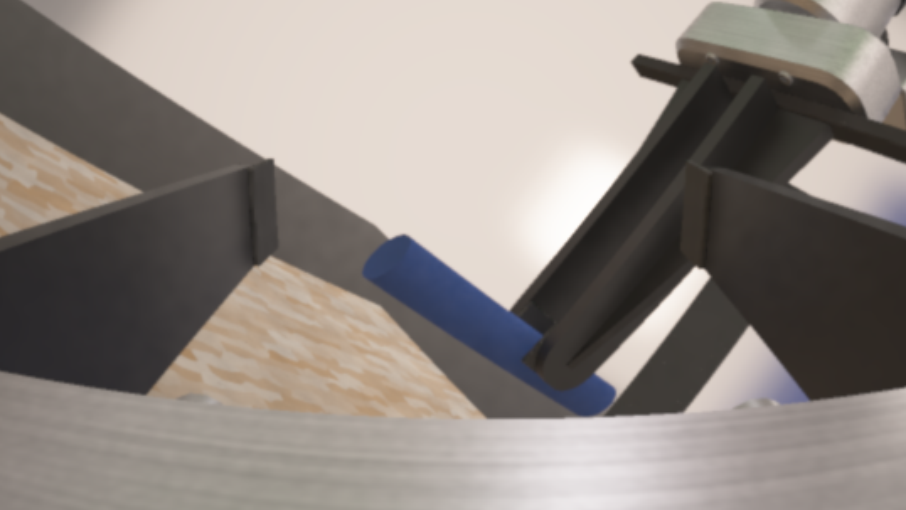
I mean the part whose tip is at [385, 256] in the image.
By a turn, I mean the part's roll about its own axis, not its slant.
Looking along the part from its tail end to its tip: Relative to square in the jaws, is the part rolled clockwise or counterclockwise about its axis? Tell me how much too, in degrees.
counterclockwise, 30 degrees

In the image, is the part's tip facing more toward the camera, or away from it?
toward
